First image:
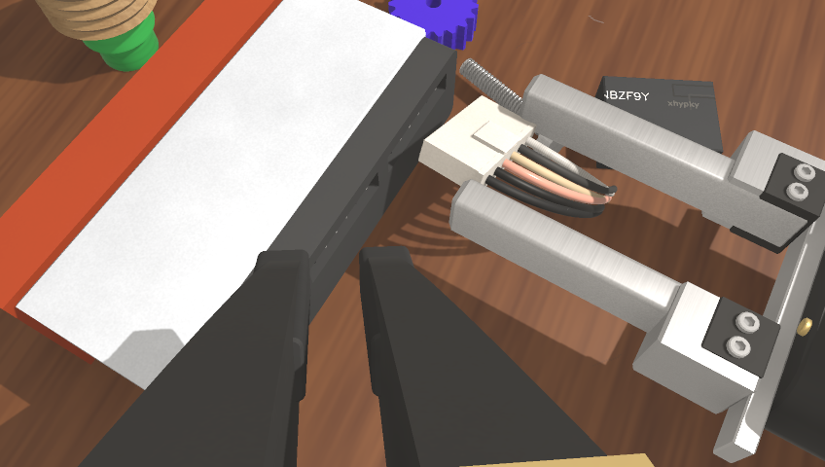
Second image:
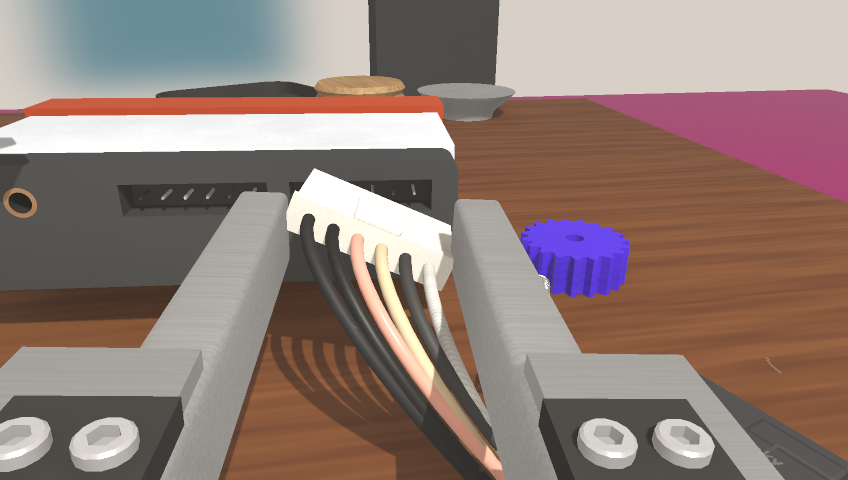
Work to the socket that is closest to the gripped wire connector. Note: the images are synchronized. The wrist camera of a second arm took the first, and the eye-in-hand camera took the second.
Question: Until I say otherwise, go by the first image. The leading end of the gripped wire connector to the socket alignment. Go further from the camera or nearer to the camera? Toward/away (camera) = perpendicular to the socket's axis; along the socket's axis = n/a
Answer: Nearer

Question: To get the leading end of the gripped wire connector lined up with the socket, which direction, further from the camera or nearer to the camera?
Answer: Nearer

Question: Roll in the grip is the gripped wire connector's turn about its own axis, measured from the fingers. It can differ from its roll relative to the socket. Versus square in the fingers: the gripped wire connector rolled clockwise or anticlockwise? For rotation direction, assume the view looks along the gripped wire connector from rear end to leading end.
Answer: Clockwise

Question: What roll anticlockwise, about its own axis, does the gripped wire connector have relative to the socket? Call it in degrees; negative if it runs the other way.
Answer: -23.4

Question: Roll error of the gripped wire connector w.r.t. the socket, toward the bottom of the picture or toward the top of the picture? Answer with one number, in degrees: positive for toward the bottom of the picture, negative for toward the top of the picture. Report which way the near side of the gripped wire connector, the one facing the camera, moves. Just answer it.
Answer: -23.4

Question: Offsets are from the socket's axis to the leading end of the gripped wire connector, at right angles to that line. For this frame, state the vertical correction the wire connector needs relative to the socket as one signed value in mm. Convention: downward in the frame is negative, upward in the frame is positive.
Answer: -3 mm

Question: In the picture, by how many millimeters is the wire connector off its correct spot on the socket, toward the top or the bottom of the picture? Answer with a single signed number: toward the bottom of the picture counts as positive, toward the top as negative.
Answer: -3 mm

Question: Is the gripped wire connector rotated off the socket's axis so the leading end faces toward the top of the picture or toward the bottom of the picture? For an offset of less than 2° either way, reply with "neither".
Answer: Up

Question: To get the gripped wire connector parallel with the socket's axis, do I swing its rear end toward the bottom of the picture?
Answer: No

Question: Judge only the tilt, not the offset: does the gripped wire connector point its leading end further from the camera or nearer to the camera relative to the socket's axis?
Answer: Further
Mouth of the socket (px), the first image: (418,121)
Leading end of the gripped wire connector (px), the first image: (450,126)
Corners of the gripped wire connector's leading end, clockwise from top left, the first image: (423,139), (481,95), (474,114), (417,160)
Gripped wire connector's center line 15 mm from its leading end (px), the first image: (488,147)
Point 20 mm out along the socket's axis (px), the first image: (470,146)
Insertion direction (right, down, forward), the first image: [-0.87, -0.45, 0.23]
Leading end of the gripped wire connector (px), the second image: (377,210)
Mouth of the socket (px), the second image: (361,196)
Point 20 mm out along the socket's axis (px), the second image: (360,222)
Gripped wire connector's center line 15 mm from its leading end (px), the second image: (372,231)
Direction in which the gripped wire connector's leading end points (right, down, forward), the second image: [0.01, -0.38, 0.92]
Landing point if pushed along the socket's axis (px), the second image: (377,198)
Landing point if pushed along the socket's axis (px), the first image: (424,113)

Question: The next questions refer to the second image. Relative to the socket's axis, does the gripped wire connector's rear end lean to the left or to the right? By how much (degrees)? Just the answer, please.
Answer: 5.4° left

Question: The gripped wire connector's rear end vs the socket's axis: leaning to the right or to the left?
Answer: Left
